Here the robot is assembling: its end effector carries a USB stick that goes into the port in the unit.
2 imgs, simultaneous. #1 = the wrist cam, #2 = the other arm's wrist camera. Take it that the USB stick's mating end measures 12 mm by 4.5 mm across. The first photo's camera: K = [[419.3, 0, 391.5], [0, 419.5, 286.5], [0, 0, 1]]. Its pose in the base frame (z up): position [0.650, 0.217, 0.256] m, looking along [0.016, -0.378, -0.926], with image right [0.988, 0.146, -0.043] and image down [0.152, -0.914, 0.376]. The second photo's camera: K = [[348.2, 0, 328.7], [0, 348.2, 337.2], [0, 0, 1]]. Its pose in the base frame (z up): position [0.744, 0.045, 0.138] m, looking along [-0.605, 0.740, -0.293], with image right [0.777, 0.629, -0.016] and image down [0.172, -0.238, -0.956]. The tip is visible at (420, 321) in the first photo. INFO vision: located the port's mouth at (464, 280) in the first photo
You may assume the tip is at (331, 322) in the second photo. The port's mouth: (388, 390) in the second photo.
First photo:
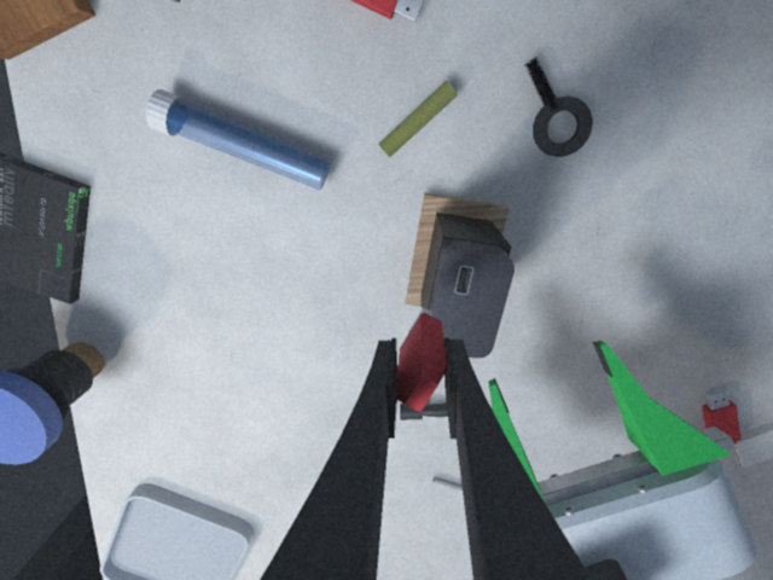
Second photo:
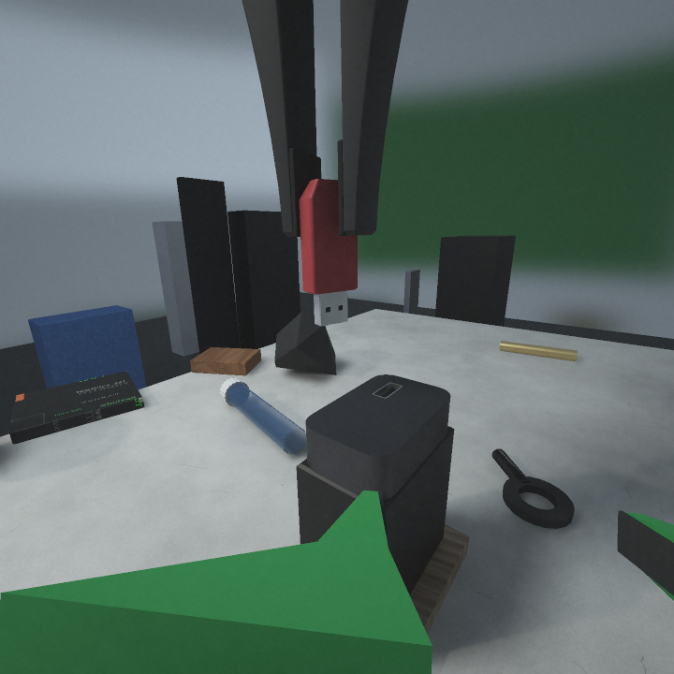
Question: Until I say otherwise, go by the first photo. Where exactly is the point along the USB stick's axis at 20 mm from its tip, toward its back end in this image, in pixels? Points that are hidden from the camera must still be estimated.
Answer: (420, 346)

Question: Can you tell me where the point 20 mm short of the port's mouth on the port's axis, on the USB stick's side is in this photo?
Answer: (469, 298)

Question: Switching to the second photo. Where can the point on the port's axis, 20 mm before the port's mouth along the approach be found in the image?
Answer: (389, 340)

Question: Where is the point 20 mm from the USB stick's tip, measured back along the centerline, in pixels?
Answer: (330, 268)

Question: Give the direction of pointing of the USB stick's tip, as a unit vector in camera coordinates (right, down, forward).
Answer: [0.02, 0.96, 0.28]

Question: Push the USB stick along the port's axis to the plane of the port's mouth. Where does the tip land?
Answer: (332, 387)

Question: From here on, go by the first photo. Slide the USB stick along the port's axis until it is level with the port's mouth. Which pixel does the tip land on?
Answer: (419, 295)

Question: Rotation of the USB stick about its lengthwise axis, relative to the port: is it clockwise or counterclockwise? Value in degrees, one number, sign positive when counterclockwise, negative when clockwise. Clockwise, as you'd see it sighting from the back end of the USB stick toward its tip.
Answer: -19

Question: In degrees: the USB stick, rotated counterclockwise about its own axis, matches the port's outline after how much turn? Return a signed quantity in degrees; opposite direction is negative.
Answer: +19

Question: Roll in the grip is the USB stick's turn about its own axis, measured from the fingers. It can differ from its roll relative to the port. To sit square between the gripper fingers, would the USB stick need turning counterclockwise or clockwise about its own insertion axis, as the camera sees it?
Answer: Counterclockwise

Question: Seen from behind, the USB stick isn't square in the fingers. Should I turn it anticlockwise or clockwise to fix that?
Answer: anticlockwise

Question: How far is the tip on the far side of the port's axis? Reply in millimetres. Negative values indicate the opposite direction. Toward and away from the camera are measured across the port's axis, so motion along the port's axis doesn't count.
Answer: +4

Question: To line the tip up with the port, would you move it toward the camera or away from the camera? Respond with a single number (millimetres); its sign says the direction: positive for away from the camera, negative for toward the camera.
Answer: -4

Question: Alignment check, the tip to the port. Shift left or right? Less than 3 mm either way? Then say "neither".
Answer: right

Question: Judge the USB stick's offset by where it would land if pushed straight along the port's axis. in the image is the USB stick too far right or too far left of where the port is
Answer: too far left

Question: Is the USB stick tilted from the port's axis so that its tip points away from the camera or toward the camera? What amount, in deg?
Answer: 0 deg

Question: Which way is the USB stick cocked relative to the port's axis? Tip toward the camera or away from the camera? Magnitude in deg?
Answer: 0 deg

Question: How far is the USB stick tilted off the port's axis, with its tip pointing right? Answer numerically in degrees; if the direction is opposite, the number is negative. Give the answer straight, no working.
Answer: +1

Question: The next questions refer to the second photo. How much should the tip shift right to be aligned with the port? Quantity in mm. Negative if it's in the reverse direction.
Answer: +21

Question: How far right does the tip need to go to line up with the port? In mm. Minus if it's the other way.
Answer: +21
